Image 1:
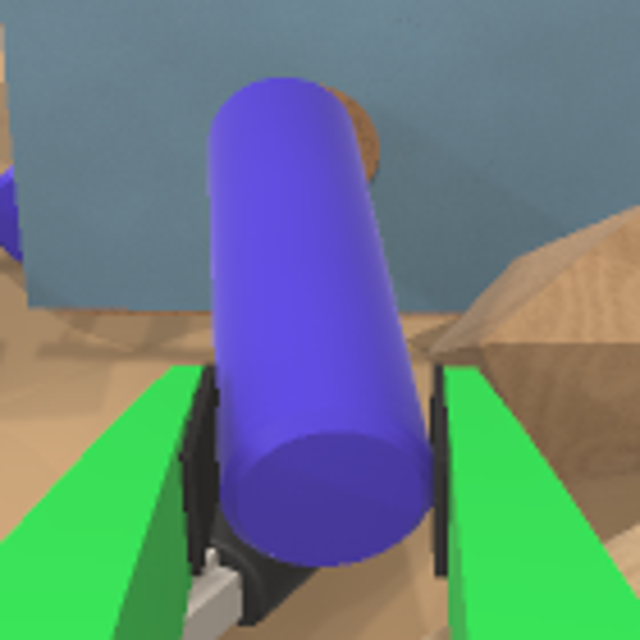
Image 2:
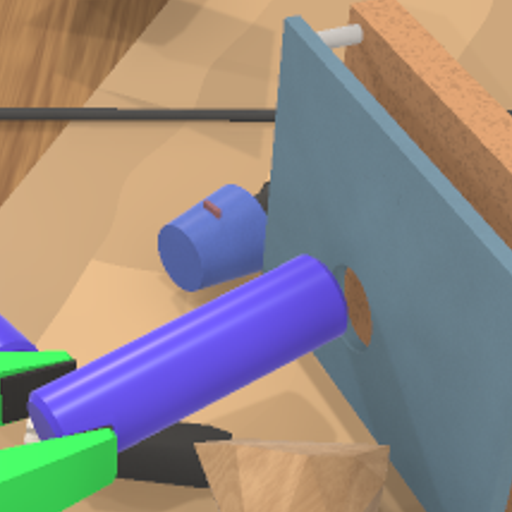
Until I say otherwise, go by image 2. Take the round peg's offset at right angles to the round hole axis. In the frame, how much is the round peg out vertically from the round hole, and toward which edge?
6 mm, toward the top edge
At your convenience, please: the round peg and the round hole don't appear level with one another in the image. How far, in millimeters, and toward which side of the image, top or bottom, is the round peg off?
Toward the top, 6 mm
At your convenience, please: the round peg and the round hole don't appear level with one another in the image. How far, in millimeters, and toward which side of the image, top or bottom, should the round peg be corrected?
Toward the bottom, 6 mm
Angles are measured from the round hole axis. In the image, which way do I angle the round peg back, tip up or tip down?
Tip down
